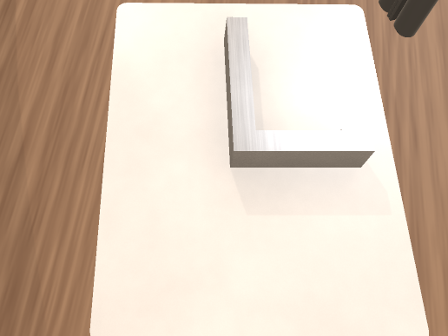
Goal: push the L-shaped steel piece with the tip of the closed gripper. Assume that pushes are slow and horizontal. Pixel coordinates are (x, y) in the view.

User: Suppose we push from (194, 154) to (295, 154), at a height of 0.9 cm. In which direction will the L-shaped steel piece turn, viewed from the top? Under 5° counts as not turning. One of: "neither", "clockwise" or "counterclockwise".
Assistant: counterclockwise
